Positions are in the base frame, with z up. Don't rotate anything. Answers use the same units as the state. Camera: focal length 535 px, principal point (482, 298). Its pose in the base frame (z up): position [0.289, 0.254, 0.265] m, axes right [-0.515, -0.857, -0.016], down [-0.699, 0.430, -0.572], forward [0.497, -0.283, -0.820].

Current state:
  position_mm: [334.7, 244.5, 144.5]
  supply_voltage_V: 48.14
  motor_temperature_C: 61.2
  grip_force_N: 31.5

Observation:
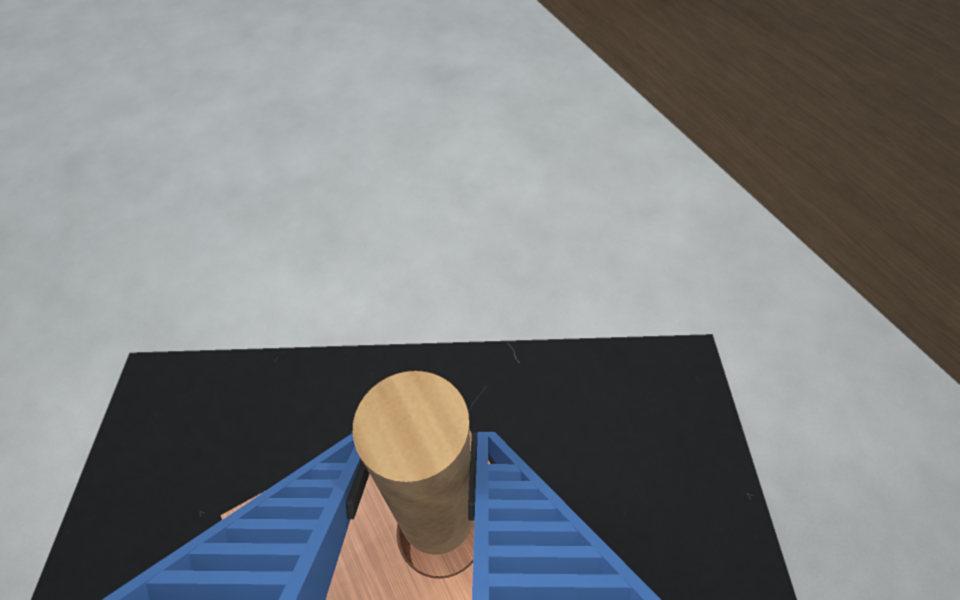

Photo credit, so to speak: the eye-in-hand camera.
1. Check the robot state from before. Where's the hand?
[334.7, 244.5, 144.5]
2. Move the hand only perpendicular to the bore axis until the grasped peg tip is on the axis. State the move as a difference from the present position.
[-1.0, 0.5, 0.0]
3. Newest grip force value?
31.5 N
